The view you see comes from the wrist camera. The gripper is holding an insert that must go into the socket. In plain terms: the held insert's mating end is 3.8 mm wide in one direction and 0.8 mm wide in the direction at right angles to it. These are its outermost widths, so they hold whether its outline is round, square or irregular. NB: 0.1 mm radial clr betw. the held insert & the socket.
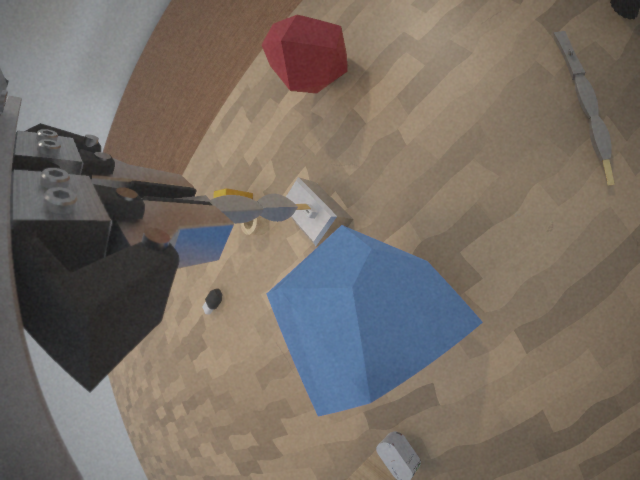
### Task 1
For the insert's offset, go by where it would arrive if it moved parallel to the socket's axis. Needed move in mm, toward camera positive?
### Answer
-19.0 mm
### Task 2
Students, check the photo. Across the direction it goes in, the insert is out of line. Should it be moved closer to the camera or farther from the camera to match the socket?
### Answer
Farther
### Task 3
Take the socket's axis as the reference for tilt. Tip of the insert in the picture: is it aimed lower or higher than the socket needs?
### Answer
higher
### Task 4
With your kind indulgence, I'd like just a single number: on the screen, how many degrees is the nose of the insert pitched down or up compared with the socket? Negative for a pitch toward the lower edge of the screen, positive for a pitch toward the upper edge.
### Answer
+7°
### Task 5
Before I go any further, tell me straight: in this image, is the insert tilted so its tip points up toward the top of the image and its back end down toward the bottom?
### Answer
Yes
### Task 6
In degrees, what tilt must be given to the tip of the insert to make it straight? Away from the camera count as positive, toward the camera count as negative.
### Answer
-8°
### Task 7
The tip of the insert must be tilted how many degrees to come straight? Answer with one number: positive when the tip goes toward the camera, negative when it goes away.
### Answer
+8°
